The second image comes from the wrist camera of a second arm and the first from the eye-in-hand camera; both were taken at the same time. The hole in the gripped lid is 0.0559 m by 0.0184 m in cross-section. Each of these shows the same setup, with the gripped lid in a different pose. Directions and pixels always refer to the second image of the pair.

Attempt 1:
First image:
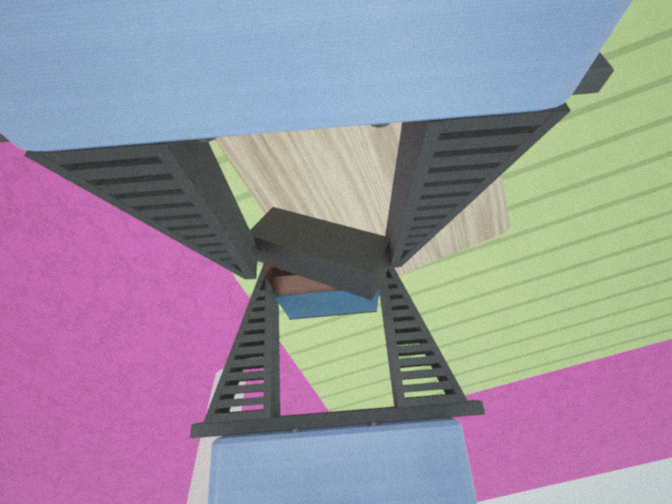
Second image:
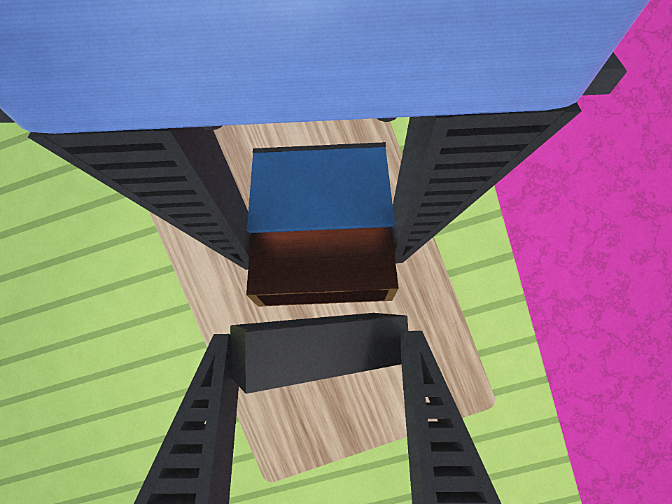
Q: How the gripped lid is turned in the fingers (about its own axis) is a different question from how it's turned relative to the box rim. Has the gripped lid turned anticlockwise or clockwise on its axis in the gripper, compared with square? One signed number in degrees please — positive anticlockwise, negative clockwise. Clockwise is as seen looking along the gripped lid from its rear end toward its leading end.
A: -30
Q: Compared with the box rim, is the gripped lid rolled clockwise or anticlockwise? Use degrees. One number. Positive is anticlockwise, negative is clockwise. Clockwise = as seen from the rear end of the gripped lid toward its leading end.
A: -29
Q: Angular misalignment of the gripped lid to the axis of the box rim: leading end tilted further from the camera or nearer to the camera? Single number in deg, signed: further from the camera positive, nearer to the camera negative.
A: -17
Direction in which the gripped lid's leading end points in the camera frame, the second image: [-0.04, -0.99, 0.11]

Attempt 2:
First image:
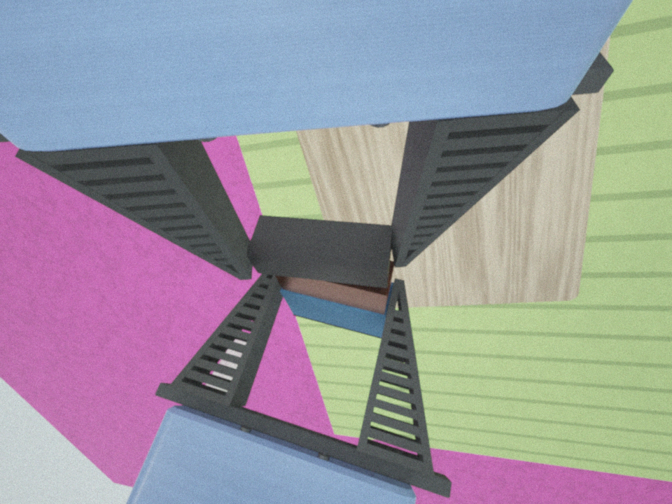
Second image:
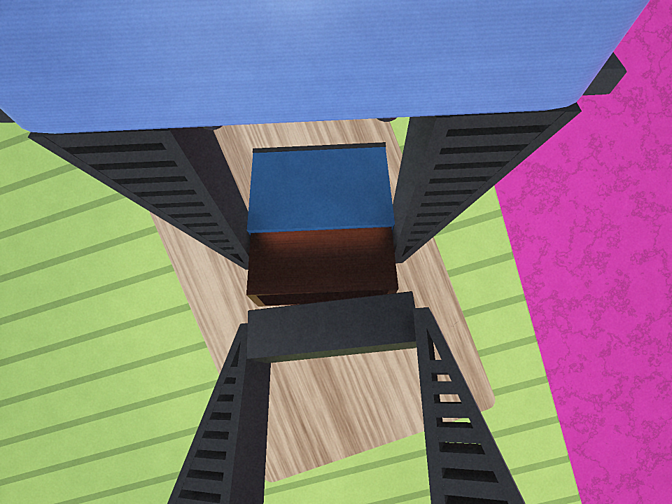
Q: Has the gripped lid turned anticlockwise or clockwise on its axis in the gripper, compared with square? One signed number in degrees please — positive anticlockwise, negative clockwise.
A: -14
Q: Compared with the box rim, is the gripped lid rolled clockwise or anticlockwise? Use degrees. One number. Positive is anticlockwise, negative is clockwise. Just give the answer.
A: 6
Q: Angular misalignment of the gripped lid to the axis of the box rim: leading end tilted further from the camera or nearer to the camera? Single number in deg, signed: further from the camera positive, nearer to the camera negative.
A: 0
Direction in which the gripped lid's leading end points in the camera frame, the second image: [-0.08, -0.91, 0.40]

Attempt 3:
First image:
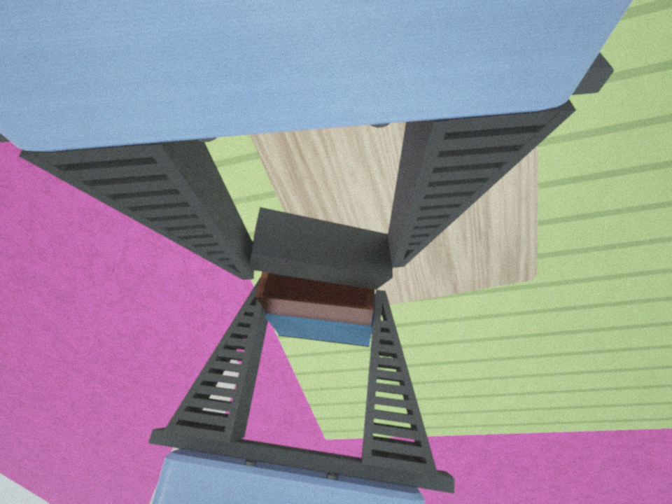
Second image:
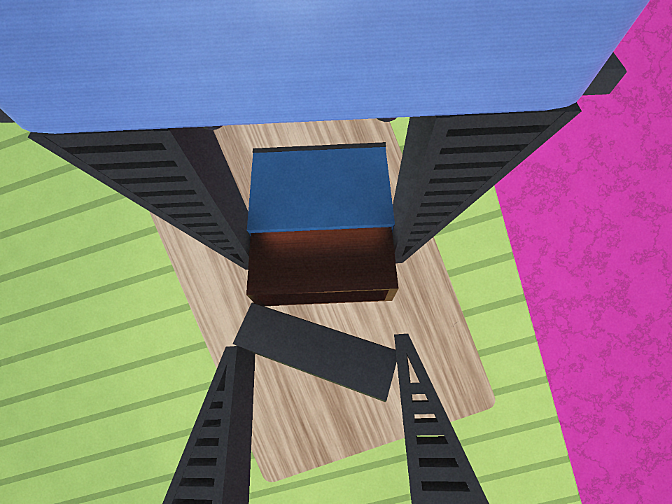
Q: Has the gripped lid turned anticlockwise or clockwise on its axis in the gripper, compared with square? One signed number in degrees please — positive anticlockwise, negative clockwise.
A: -7
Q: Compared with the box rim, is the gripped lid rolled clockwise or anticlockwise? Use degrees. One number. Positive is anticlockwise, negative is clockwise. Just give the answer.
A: 6
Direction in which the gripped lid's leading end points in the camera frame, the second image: [0.33, -0.87, 0.37]
